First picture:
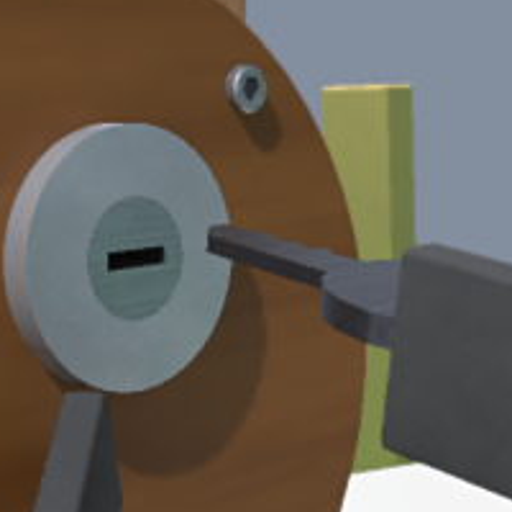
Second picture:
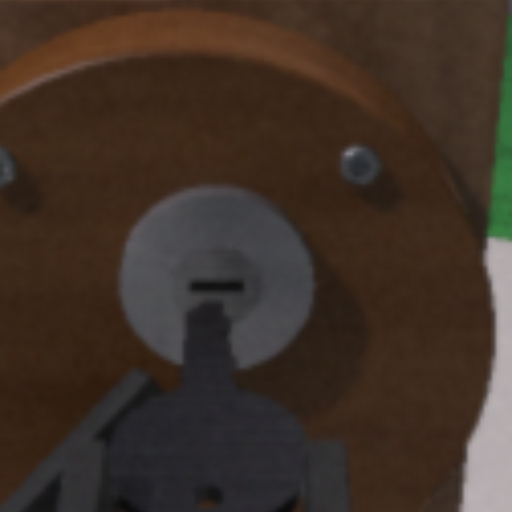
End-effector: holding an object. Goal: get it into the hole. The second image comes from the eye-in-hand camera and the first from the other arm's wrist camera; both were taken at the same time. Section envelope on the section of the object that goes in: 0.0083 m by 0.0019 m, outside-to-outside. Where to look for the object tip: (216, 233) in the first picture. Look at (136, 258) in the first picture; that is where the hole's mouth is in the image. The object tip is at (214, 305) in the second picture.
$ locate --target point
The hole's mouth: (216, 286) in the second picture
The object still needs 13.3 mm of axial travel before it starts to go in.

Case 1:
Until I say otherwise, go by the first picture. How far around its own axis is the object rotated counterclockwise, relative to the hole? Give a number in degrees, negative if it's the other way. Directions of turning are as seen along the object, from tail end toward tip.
0
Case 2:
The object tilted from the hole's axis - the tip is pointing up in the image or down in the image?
Up
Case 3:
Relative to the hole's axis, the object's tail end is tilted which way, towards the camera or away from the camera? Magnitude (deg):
Away, 1 deg
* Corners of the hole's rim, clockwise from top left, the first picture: (106, 252), (164, 245), (164, 263), (107, 271)
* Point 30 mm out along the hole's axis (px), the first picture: (333, 274)
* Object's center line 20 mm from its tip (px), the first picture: (355, 276)
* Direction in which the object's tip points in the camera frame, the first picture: [-0.76, -0.22, 0.61]
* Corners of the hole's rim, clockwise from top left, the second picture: (189, 280), (243, 280), (243, 292), (189, 292)
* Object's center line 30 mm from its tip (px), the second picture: (209, 446)
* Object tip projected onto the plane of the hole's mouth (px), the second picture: (216, 266)
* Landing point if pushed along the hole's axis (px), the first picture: (134, 228)
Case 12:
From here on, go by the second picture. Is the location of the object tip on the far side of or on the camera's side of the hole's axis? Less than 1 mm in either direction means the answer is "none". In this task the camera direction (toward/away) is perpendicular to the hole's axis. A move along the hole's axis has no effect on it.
Camera's side
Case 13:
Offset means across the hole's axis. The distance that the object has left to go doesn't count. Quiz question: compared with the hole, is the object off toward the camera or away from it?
Toward it
